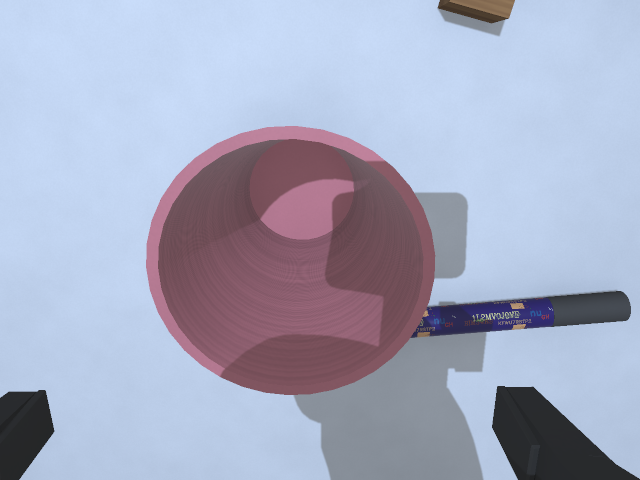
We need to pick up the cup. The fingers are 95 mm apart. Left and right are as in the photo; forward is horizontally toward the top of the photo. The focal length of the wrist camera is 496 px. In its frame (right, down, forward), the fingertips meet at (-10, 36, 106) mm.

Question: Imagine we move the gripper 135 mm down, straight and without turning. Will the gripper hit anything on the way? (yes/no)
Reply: yes
